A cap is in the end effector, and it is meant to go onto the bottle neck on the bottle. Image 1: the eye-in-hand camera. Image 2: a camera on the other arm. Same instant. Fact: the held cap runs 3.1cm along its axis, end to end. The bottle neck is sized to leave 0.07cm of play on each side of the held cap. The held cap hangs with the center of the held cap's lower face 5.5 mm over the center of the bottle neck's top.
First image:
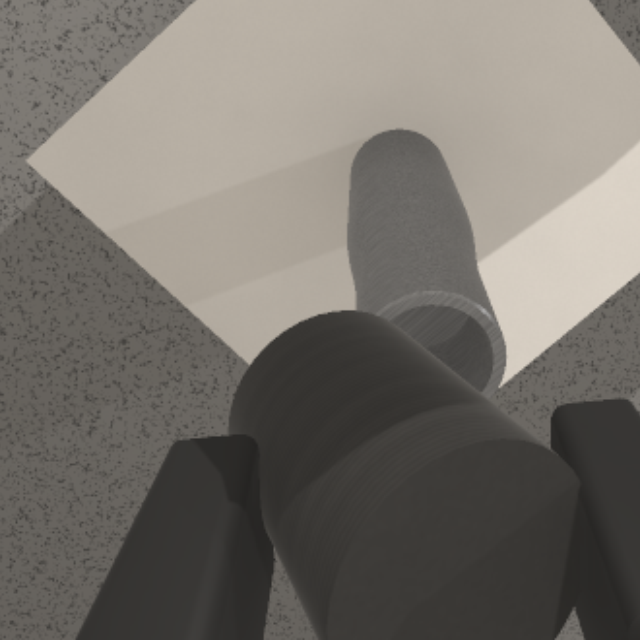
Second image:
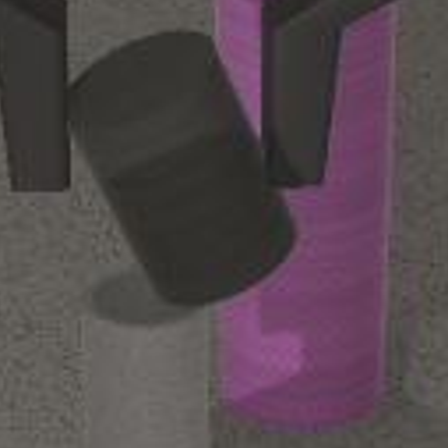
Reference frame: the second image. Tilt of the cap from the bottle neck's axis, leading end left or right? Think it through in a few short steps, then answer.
Leading end at x=223, y=255
30 mm back along its center line: x=140, y=84
If it were straight, that would be at x=222, y=63
The difference has a component of 83.1 px left
At about 7.31 px/mm, that's 83.1 / 7.31 = 11.4 mm
Its back end leans asin(11.4 / 30) = 22° that way, so its leading end points right
Answer: right

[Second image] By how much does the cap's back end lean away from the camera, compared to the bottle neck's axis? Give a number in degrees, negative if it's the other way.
-4

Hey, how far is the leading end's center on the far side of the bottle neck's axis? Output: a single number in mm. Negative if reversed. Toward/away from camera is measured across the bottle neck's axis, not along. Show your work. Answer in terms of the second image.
The second image: leading end at x=223, y=255, bottle neck at x=143, y=297
The first image: leading end at x=332, y=409, bottle neck at x=431, y=362
Let g be the gap along the axis, d the offset away from the second image's camera, and s the offset to the right in the second image
s ≈ 11.6 mm
In the second image it looks 5.6 mm out along the axis: 0.86 g + 0.5 d - 0.01 s = 5.6
In the first image it looks 3.1 mm out along the axis: 0.49 g + 0.87 d - 0.11 s = 3.1
Solving: g = 5.5 mm, d = 1.9 mm
Answer: 1.9

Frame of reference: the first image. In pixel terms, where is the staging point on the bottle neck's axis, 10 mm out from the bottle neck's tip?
x=439, y=408

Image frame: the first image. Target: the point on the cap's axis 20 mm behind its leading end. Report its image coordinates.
x=409, y=505

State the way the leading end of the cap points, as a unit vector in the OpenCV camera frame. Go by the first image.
[-0.46, -0.16, 0.87]

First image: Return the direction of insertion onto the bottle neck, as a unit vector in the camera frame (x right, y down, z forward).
[-0.09, -0.26, 0.96]

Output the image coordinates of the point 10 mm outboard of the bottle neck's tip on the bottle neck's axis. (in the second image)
x=141, y=235

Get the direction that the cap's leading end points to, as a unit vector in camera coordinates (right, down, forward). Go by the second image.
[0.36, 0.77, 0.52]

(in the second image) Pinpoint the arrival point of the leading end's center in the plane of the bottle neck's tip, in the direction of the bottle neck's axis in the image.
x=223, y=288

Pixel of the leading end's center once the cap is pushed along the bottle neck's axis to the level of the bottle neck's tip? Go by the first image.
x=334, y=384
